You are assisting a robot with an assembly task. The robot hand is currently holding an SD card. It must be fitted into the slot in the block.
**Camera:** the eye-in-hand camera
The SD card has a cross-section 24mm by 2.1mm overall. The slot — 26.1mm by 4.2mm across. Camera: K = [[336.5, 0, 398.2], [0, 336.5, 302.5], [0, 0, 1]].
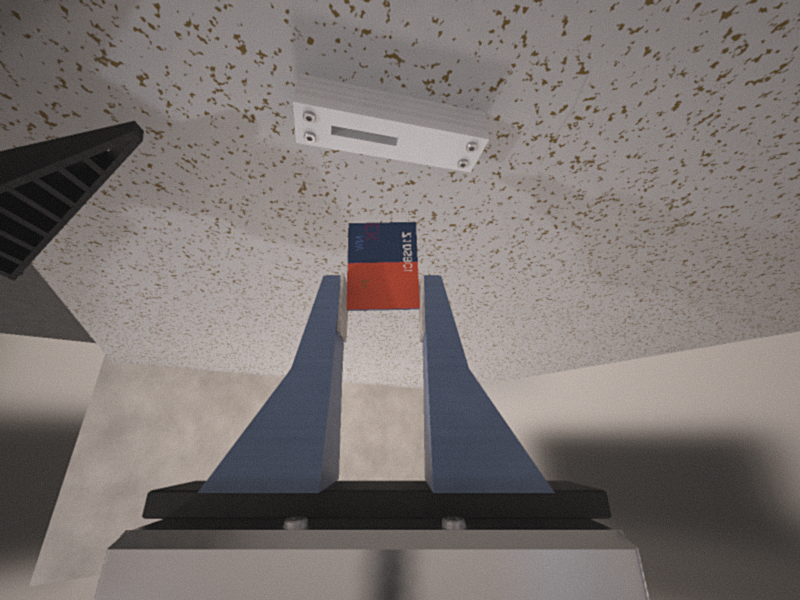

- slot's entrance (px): (364, 136)
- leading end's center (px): (382, 223)
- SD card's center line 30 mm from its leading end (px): (383, 303)
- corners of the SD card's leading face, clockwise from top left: (348, 222), (416, 221), (415, 224), (349, 225)
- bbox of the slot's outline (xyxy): [330, 125, 398, 146]
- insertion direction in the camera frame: [0.00, -0.93, 0.37]
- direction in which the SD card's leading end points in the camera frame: [-0.02, -0.95, 0.30]
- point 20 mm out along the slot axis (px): (362, 176)
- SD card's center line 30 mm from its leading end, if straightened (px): (380, 301)
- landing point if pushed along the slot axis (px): (384, 141)

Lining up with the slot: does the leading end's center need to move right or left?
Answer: left

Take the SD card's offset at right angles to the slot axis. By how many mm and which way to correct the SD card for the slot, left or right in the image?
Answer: 8 mm left

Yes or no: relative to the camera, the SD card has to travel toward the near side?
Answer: Yes

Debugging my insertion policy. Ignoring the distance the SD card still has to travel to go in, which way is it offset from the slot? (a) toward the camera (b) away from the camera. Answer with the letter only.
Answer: b

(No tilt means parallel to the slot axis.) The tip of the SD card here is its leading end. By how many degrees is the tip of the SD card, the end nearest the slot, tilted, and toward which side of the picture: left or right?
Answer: 2° to the left

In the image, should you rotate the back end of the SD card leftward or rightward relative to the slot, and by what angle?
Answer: Leftward, 2°

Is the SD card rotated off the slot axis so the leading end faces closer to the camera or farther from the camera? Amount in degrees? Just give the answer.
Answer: closer, 4 degrees

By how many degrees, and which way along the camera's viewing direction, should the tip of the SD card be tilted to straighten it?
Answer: 4° away from the camera

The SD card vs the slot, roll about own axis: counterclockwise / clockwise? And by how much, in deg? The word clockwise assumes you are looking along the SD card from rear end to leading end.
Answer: counterclockwise, 12 degrees

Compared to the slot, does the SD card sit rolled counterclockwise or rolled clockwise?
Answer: counterclockwise
